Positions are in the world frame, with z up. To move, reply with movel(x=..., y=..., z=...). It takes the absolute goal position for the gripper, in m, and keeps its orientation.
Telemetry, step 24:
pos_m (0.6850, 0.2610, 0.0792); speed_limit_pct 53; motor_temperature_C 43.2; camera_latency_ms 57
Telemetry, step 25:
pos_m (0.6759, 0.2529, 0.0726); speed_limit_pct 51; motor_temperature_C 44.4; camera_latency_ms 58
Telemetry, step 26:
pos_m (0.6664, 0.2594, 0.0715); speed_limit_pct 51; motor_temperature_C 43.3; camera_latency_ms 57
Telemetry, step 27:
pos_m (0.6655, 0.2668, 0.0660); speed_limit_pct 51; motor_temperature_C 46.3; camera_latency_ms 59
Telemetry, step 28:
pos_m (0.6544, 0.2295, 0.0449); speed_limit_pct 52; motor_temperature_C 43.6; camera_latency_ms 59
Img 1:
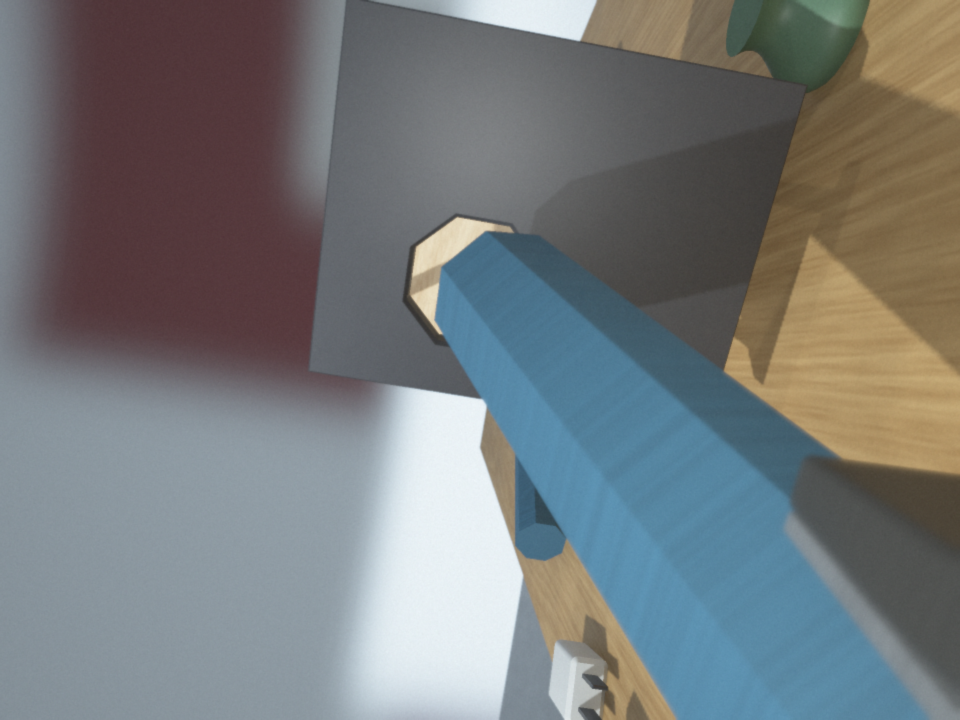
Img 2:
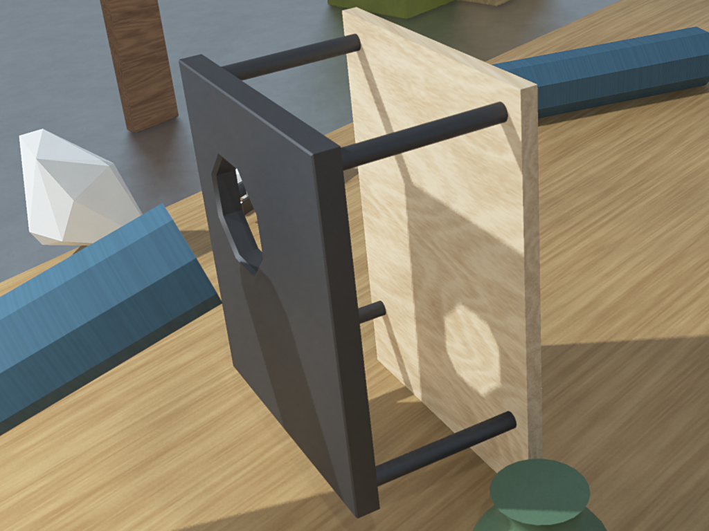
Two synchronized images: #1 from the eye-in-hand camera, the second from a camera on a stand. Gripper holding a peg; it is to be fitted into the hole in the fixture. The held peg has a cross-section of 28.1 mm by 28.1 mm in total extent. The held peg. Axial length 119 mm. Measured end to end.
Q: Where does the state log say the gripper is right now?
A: (0.6544, 0.2295, 0.0449)
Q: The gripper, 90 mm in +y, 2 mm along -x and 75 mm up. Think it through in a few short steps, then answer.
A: Now at (0.6544, 0.2295, 0.0449)
Move by (-0.0020, 0.0900, 0.0750)
x: 0.6544 - 0.0020 = 0.6524
y: 0.2295 + 0.0900 = 0.3195
z: 0.0449 + 0.0750 = 0.1199
Answer: movel(x=0.6524, y=0.3195, z=0.1199)
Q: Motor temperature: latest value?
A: 43.6 C
